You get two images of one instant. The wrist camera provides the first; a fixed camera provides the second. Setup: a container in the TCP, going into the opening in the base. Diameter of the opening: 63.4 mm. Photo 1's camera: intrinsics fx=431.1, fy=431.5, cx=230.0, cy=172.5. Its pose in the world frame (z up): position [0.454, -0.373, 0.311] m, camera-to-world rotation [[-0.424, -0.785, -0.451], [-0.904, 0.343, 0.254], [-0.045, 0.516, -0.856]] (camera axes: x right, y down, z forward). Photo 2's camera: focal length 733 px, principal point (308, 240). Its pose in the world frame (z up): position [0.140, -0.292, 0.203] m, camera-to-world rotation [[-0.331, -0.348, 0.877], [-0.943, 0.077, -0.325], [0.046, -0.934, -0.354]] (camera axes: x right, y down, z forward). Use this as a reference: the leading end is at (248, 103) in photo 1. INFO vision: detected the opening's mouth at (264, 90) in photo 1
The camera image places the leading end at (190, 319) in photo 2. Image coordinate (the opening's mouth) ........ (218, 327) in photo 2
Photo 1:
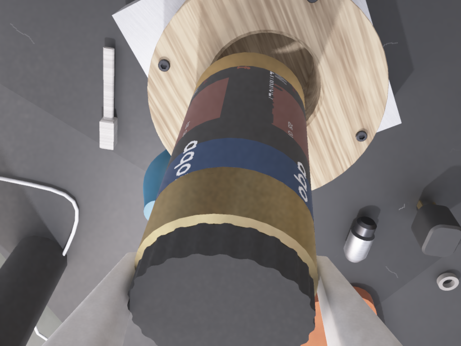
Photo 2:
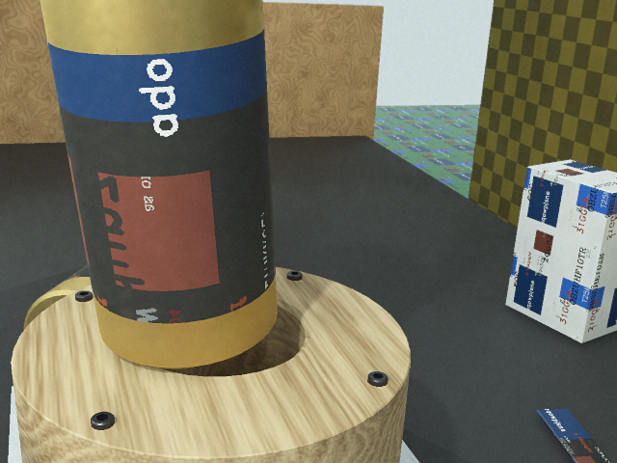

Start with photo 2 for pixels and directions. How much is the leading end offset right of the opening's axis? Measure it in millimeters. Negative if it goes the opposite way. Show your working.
Leading end at (190, 319), opening at (218, 327)
Gap along the axis ≈ 5.4 mm
Pushed straight in, it lands at (190, 332)
Its miss has a component of 28.1 px left
Scale that way ≈ 2.81 px/mm
Offset = 28.1 / 2.81 = 10.0 mm
So: -10.0

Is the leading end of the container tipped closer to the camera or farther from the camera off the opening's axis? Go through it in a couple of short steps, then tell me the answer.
If it were straight, the container would be seen about 63° from end-on
It's seen about 57° from end-on
Its back end leans 63 - 57 = 6° closer to the camera, so its leading end points farther from the camera
So: Farther

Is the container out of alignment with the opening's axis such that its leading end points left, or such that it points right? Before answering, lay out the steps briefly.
Leading end at (190, 319)
50 mm back along its center line: (175, 188)
If it were straight, that would be at (188, 183)
The difference has a component of 12.4 px left
At about 3.11 px/mm, that's 12.4 / 3.11 = 4.0 mm
Its back end leans asin(4.0 / 50) = 5° that way, so its leading end points right
So: Right

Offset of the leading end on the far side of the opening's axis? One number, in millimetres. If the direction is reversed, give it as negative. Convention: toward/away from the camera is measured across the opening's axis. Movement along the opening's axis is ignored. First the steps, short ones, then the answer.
Photo 2: leading end at (190, 319), opening at (218, 327)
Photo 1: leading end at (248, 103), opening at (264, 90)
Let g be the gap along the axis, d the offset away from photo 2's camera, and s the offset to the right in photo 2
s ≈ -10.0 mm
In photo 2 it looks 3.1 mm out along the axis: 0.89 g + 0.46 d + 0.01 s = 3.1
In photo 1 it looks 6.4 mm out along the axis: 0.35 g - 0.93 d - 0.12 s = 6.4
Solving: g = 5.4 mm, d = -3.5 mm
So: -3.5

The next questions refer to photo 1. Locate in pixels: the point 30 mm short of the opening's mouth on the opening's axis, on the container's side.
(266, 111)

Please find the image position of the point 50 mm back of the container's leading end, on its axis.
(241, 155)

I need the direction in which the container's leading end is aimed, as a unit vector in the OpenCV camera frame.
[0.10, -0.61, 0.79]

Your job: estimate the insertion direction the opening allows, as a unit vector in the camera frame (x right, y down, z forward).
[0.04, -0.52, 0.86]

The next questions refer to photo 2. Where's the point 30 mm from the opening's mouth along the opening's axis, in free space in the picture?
(218, 250)

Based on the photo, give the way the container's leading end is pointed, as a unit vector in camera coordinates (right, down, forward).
[0.02, 0.89, 0.46]

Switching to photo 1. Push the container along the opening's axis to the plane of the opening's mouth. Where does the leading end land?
(248, 100)

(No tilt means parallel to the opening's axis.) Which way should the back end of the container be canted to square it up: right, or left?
It should be canted right.
